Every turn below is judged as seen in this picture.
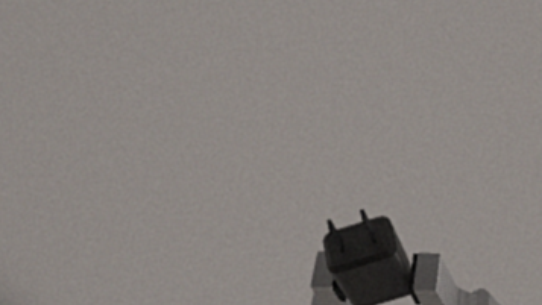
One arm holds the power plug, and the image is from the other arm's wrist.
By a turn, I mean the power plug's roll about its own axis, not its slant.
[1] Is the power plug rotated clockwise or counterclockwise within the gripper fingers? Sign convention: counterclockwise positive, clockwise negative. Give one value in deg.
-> 20
